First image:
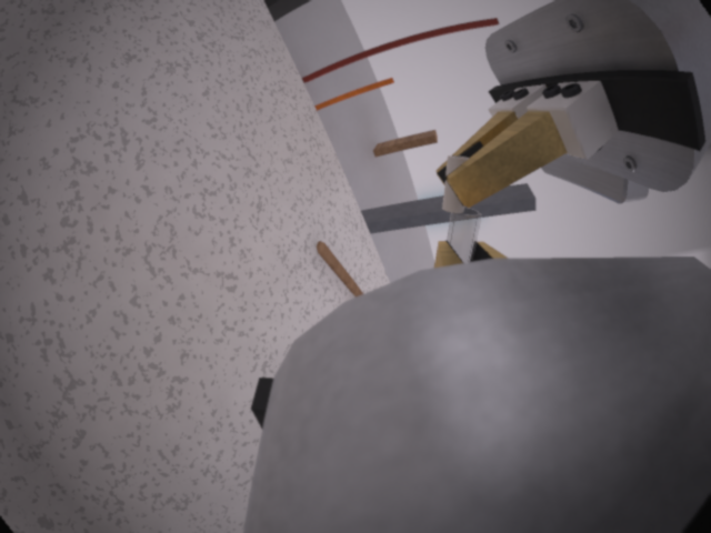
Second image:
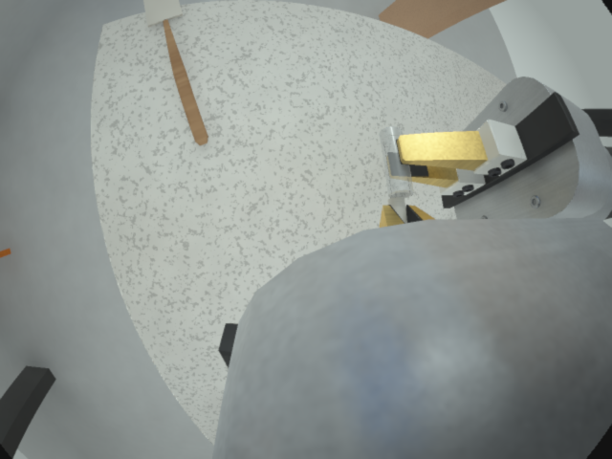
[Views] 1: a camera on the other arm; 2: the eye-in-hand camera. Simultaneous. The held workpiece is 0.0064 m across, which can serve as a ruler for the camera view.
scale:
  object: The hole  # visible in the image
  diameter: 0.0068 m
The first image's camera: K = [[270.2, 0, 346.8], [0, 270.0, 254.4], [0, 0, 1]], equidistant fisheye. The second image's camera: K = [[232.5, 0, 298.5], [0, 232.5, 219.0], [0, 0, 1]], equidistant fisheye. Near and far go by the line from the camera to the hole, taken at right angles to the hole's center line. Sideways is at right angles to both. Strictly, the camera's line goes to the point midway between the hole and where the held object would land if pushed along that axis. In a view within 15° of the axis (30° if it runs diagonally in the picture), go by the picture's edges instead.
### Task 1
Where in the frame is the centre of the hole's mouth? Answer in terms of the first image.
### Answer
(466, 211)
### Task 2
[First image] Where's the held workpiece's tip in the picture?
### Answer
(453, 209)
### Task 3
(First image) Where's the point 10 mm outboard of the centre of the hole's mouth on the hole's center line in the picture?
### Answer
(471, 177)
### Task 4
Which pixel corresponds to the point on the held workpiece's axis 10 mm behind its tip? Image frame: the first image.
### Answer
(457, 175)
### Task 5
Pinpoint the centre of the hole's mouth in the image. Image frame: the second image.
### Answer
(401, 195)
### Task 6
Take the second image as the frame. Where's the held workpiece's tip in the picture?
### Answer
(396, 199)
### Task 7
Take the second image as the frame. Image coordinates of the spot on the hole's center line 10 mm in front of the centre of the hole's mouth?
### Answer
(404, 224)
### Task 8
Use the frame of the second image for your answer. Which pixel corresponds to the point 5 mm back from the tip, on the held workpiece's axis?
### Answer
(397, 213)
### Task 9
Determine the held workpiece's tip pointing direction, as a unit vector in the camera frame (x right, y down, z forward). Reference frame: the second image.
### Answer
[-0.01, -0.98, 0.21]
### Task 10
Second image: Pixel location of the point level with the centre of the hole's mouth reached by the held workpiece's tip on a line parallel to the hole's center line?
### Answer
(396, 199)
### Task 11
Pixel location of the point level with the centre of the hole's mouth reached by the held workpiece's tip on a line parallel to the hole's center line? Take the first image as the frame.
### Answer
(453, 210)
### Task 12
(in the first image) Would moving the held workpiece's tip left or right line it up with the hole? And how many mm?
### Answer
4.0 mm right
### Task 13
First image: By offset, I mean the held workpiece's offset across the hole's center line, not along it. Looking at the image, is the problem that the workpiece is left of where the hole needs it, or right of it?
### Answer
It's left of it.
